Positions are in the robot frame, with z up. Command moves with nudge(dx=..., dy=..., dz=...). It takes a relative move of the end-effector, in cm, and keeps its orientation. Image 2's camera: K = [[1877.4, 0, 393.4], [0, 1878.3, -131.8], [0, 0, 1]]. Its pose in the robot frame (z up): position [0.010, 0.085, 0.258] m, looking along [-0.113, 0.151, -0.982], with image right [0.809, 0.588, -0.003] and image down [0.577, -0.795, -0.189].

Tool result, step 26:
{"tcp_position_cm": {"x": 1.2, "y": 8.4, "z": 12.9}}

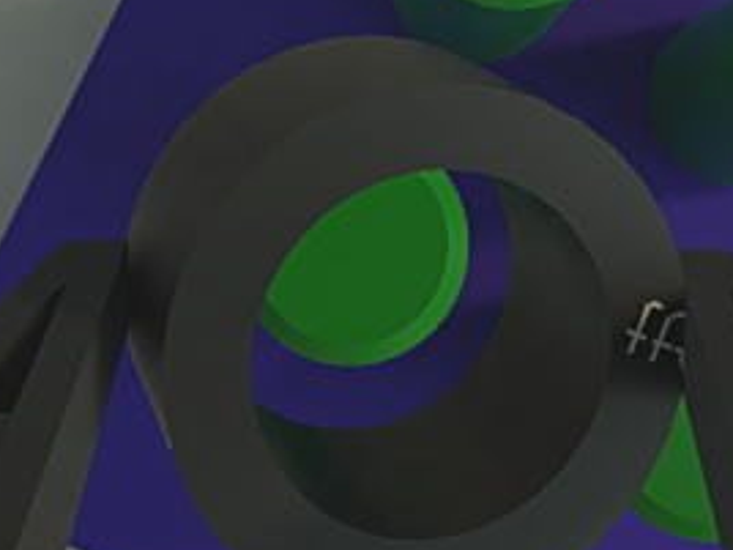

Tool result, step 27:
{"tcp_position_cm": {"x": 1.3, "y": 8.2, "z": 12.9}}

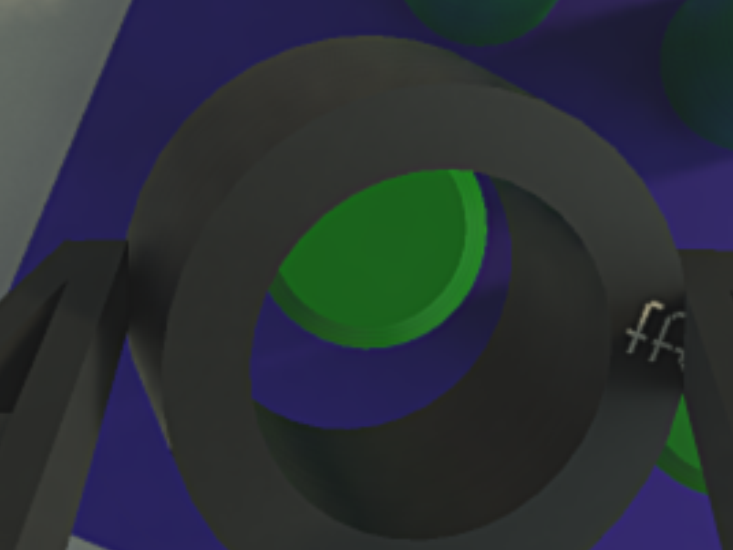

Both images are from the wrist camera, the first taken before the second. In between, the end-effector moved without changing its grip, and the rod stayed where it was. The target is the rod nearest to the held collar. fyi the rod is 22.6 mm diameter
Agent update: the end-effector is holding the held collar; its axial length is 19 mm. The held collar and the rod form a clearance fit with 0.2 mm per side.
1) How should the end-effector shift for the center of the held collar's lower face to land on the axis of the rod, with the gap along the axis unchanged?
nudge(dx=-0.2, dy=0.2, dz=0.0)
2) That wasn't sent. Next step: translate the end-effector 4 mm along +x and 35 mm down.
nudge(dx=0.4, dy=0.0, dz=-3.5)
